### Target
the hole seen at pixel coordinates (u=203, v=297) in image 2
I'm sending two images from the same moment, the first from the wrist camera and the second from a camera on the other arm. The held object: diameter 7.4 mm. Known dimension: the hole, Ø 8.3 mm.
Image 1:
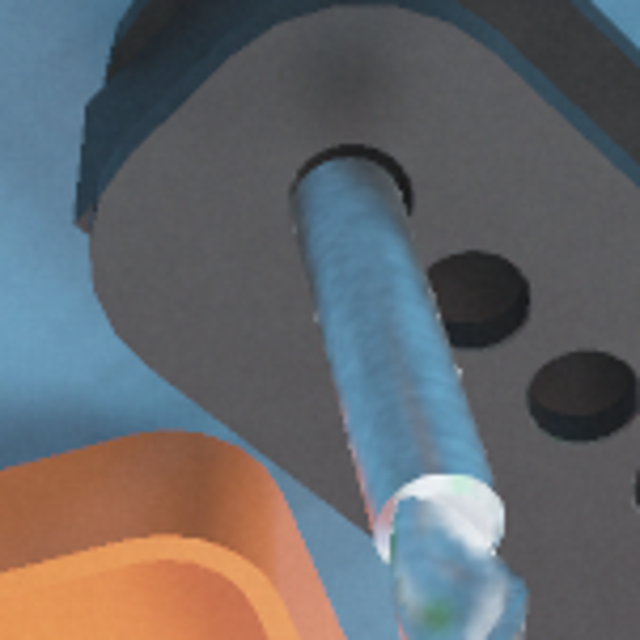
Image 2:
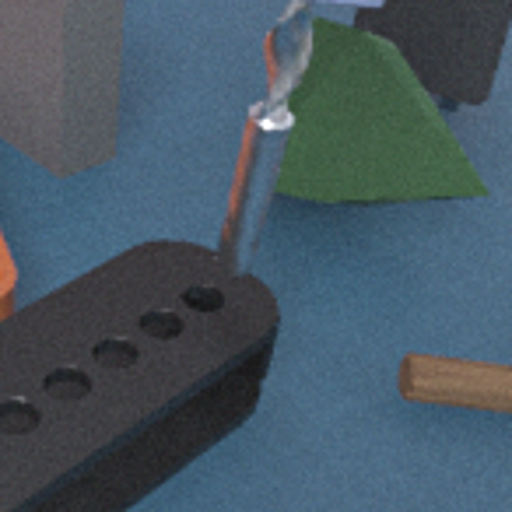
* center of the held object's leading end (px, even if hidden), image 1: [344, 203]
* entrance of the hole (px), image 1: [351, 200]
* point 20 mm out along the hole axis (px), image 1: [356, 370]
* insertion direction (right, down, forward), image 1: [-0.04, -0.72, 0.70]
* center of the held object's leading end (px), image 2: [232, 265]
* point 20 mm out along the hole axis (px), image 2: [216, 212]
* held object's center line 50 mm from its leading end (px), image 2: [288, 46]
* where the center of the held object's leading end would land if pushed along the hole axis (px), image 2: [227, 297]
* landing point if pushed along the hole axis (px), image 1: [342, 141]

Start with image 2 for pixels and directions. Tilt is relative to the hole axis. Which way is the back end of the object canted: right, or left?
It's canted right.

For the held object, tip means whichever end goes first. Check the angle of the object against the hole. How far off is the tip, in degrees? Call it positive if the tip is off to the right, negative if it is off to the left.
-3°

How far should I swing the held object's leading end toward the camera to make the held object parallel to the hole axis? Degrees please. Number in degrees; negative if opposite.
7

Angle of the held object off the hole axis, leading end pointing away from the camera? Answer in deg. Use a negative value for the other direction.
7

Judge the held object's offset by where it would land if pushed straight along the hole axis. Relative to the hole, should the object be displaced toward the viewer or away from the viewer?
Toward the viewer

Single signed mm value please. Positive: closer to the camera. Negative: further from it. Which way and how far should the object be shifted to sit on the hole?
1.4

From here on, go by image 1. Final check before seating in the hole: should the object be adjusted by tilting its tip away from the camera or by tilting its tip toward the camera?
It should be adjusted by tilting its tip 2° toward the camera.
